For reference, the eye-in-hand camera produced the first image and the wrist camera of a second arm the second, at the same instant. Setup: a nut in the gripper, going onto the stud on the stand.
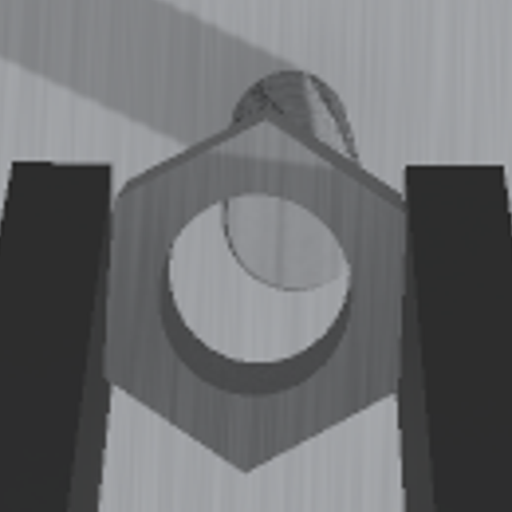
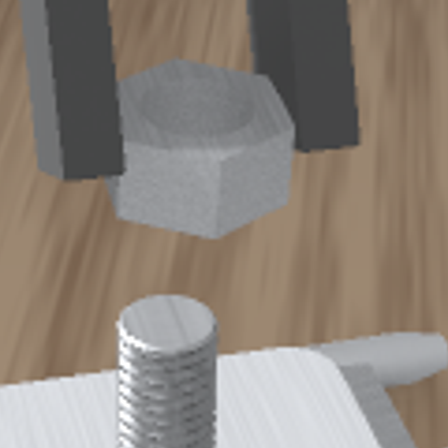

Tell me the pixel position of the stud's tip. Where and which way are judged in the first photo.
(296, 216)
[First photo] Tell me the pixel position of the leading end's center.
(259, 268)
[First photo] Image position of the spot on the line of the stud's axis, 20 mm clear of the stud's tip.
(300, 272)
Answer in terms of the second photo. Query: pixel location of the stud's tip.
(167, 320)
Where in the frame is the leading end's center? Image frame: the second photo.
(192, 185)
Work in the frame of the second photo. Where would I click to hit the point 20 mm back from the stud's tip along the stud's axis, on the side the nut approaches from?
(168, 172)
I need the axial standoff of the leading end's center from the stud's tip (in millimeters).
17.7 mm
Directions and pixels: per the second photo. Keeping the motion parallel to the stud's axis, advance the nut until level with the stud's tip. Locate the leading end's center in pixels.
(190, 316)
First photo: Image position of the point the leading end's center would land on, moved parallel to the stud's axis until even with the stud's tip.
(260, 219)
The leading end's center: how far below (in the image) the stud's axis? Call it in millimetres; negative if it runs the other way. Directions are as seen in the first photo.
0.2
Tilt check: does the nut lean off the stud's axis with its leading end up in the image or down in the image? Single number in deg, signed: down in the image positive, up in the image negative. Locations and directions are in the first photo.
3
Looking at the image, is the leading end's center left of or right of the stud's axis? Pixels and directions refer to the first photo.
left
